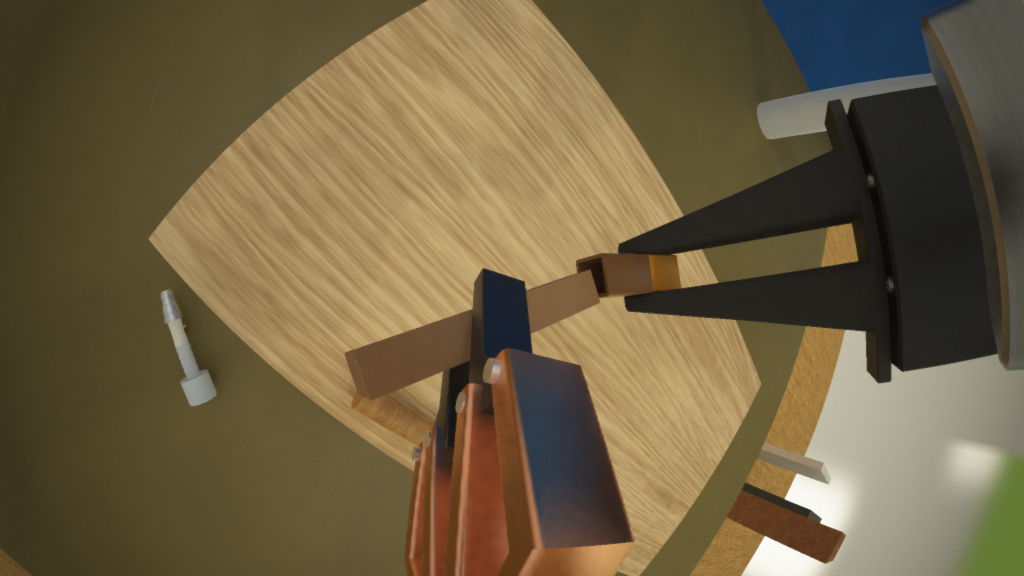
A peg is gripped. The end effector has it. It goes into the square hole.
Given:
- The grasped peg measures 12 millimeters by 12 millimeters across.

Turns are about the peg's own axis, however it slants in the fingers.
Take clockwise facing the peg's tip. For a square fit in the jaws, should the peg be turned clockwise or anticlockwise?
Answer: Clockwise

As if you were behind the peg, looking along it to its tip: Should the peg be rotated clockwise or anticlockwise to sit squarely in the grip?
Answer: Anticlockwise

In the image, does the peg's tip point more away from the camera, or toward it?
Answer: Away

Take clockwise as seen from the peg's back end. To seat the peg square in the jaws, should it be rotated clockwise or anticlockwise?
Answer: Anticlockwise

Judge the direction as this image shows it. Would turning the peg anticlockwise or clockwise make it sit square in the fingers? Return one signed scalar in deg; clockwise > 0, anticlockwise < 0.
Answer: -27
